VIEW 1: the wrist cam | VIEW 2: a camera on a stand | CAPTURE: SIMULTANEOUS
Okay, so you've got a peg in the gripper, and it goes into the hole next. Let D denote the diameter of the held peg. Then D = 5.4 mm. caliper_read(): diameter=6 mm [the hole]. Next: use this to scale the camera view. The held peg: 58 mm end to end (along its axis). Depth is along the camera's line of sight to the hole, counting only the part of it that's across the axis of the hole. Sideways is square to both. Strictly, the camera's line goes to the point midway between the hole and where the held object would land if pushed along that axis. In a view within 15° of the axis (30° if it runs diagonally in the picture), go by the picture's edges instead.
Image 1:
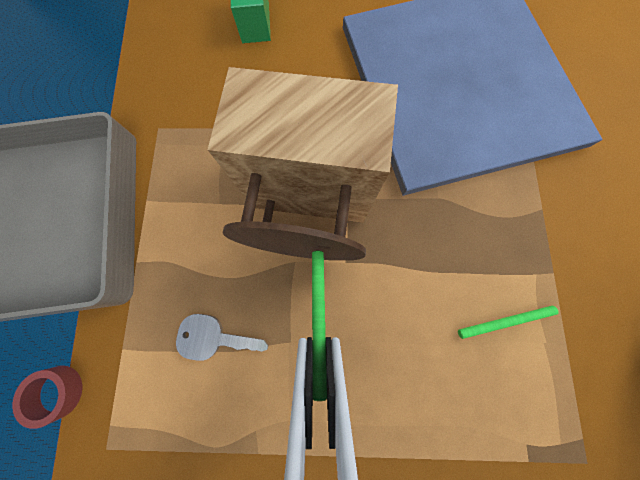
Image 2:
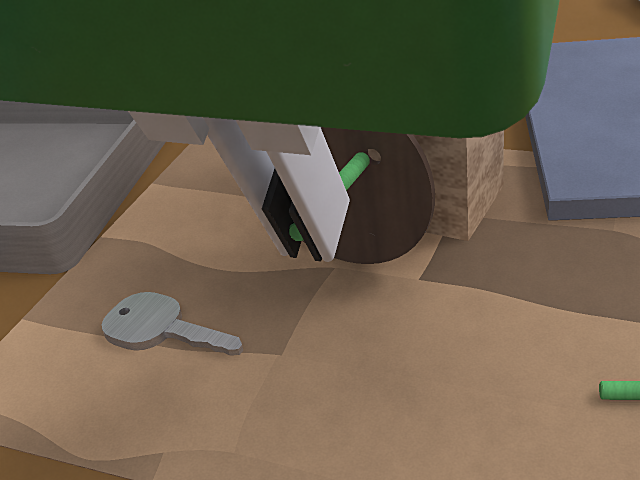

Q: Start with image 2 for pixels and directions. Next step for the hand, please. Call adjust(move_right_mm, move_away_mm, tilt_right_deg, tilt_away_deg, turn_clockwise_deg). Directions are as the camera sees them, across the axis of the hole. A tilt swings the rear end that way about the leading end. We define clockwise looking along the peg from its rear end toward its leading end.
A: adjust(2.0, -1.6, 0, 14, 0)
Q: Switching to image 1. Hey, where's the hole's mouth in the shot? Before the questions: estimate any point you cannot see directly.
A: (324, 247)
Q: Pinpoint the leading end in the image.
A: (317, 252)
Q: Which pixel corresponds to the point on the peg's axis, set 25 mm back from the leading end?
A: (318, 308)
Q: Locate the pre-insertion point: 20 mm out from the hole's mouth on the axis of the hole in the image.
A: (317, 291)
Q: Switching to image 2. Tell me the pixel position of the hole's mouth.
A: (372, 156)
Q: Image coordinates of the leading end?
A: (362, 159)
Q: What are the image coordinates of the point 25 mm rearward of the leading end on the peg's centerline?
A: (337, 187)
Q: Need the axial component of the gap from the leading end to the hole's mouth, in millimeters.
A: 2.7
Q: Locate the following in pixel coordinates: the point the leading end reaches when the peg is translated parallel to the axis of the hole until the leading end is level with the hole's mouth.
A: (365, 155)
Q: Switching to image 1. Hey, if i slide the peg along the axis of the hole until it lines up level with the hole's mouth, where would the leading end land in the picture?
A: (318, 246)
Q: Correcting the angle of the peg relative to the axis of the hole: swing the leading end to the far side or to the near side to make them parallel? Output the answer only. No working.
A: Near side
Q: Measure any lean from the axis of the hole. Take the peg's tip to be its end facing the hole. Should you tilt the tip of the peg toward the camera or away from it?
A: toward
